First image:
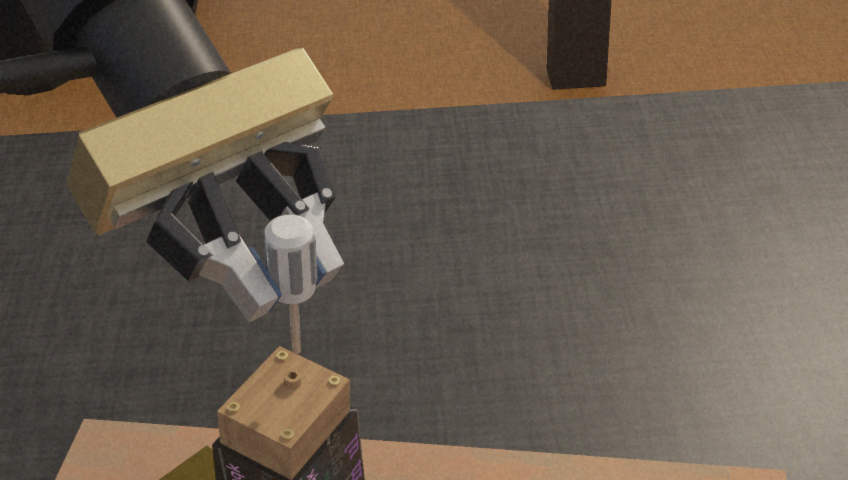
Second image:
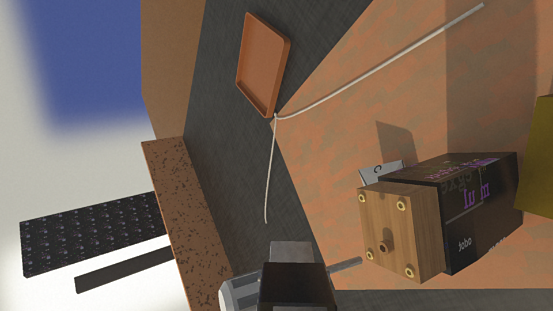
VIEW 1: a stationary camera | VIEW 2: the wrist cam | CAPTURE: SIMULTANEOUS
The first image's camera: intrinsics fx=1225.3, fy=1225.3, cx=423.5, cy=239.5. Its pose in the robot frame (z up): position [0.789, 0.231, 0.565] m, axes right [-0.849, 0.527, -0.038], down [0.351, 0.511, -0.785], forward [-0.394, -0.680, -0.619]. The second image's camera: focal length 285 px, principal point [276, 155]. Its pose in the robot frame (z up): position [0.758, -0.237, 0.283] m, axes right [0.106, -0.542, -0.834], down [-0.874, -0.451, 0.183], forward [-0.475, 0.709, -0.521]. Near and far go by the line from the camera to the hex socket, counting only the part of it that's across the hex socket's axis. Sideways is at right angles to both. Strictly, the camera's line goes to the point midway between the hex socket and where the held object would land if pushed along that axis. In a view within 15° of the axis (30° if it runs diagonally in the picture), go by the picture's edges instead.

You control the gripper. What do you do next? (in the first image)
Swing the held driver's tail end 4° away from the camera, pivoting on its tip. Turn it 20° counterclockwise, as seen from its tail end. Shift the held driver 2 mm left. Then guide it straight in.
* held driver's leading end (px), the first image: [296, 350]
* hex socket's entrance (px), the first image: [292, 375]
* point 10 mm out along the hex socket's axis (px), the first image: [292, 361]
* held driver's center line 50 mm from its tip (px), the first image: [292, 280]
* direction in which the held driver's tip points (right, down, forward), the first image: [-0.03, 0.70, 0.71]
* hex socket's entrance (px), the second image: [382, 248]
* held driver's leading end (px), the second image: [360, 259]
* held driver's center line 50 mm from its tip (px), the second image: [286, 284]
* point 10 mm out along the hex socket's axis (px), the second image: [370, 254]
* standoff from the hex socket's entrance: 17 mm
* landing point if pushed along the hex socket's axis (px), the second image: [380, 250]
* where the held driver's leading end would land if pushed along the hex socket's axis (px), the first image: [297, 374]
